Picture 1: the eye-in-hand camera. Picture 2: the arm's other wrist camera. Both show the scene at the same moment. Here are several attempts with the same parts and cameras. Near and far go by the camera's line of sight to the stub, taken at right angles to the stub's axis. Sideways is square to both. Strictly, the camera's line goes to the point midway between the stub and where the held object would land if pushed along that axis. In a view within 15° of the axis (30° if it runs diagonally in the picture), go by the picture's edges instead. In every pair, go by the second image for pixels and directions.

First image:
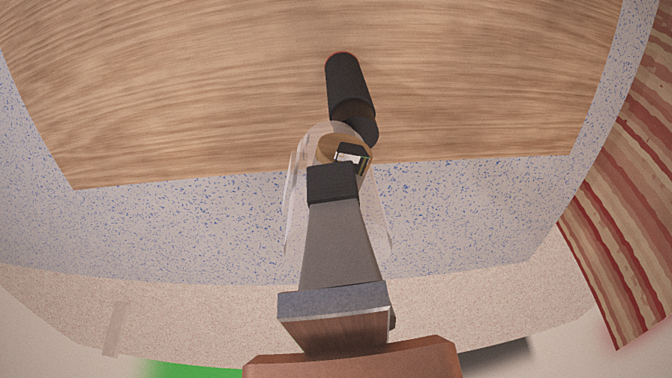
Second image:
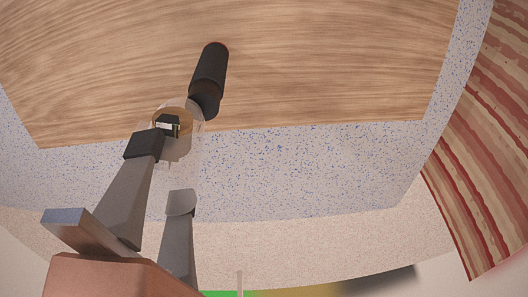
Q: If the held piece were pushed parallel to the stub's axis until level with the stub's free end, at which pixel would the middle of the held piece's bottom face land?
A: (183, 111)

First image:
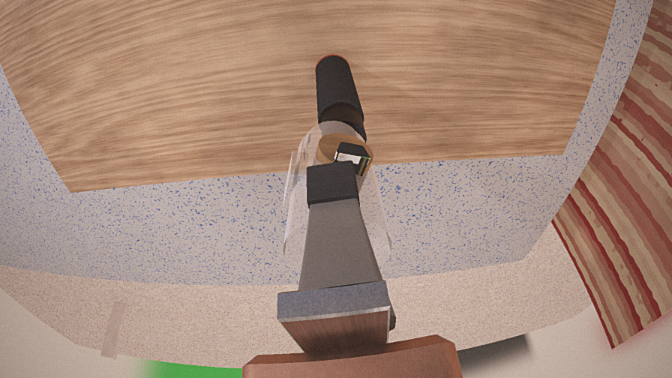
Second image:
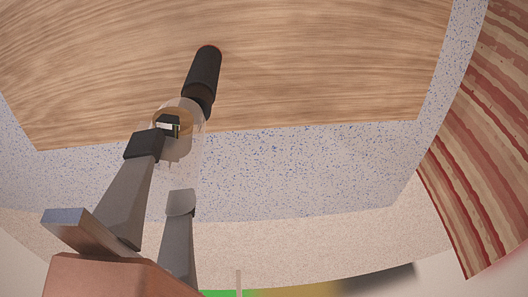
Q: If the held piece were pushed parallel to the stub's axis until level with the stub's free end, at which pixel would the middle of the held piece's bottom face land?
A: (184, 110)

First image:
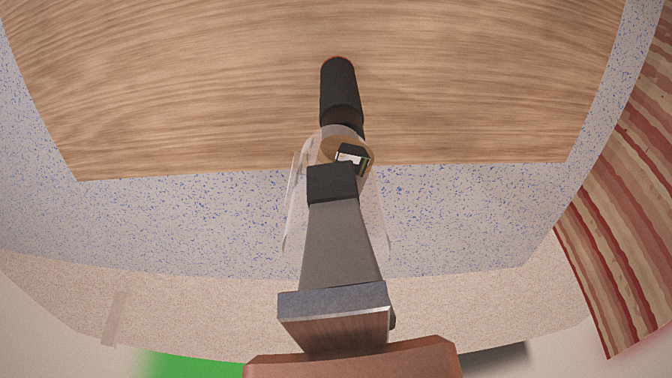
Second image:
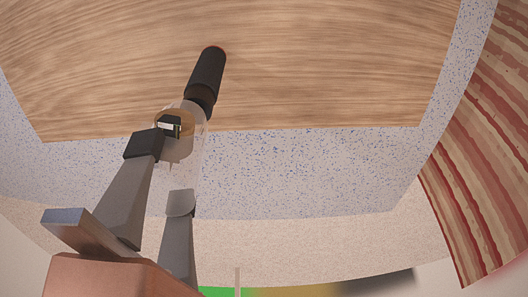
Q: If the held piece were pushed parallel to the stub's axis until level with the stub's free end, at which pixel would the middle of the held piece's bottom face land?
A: (188, 109)
